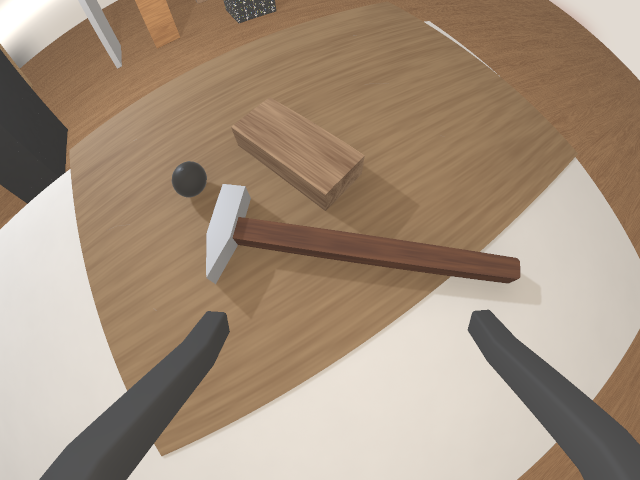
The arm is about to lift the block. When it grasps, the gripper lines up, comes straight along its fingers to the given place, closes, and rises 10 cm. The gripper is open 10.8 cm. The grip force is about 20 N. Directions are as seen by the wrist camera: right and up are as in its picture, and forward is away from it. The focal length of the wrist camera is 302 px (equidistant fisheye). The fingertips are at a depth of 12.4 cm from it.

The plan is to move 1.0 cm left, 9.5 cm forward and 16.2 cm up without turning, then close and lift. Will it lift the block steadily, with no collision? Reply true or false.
false
